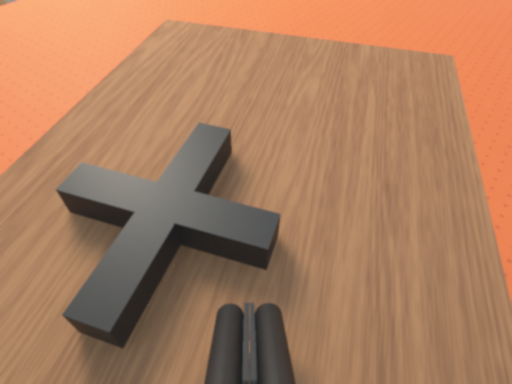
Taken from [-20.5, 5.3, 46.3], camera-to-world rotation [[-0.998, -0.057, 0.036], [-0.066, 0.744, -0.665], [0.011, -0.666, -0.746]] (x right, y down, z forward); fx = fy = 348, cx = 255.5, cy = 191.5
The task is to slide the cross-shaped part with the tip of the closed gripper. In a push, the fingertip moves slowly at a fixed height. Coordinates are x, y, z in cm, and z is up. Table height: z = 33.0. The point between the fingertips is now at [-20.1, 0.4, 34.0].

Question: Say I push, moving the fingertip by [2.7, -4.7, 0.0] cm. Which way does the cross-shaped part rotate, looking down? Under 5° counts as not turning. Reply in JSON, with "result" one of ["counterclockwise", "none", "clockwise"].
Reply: {"result": "counterclockwise"}
